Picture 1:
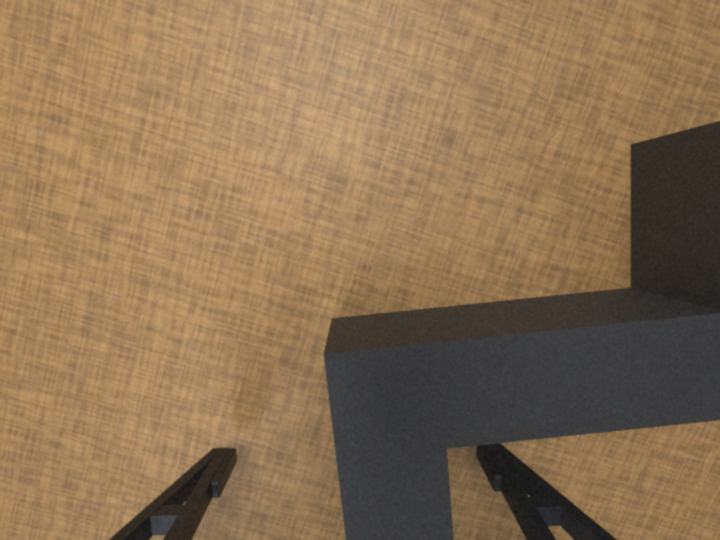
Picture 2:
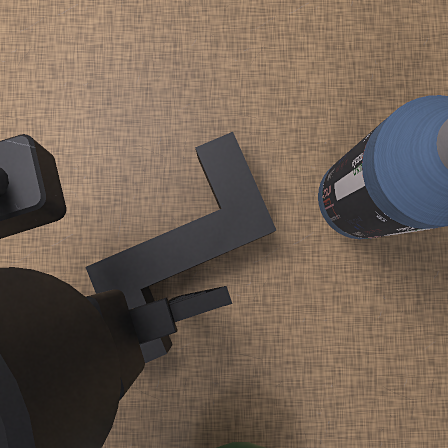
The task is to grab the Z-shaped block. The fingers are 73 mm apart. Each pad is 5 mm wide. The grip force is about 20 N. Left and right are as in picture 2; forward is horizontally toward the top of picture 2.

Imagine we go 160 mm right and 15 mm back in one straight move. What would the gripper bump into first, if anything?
The Z-shaped block
